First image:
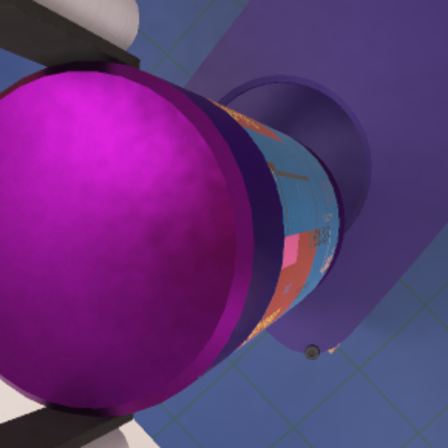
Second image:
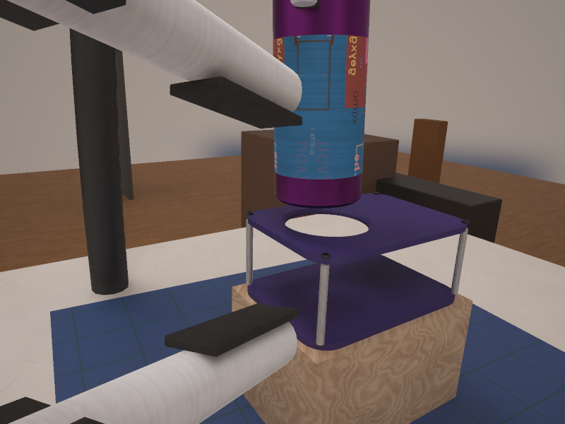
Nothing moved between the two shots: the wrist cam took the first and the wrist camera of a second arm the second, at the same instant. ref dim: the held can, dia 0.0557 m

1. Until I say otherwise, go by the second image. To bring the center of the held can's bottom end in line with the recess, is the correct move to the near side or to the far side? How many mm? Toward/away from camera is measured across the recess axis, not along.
16.4 mm to the far side
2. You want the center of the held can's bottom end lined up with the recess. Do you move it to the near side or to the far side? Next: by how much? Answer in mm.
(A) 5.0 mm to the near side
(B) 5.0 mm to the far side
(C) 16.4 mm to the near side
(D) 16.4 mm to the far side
D
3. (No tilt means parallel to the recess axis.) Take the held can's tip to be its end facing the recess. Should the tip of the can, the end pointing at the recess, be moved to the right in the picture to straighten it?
No
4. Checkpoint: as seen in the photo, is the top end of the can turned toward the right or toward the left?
left
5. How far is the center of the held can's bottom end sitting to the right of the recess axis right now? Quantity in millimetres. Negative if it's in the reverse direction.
-7.0
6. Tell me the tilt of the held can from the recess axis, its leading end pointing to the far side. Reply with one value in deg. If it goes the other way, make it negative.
-1
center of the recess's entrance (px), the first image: (279, 166)
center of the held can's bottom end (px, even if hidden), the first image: (256, 220)
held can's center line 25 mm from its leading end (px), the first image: (235, 223)
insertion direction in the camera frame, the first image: [0.40, -0.05, 0.91]
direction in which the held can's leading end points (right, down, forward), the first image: [0.44, -0.04, 0.90]
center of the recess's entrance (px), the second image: (326, 220)
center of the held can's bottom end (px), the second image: (317, 197)
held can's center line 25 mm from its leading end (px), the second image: (318, 159)
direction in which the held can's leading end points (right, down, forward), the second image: [0.01, 0.96, 0.28]
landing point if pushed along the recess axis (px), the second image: (315, 227)
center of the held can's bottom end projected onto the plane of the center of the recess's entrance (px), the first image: (268, 218)
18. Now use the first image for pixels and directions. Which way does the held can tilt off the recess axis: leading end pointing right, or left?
right
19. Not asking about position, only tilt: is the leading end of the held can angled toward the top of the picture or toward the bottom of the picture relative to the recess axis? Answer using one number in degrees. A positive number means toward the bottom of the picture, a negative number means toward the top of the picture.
0
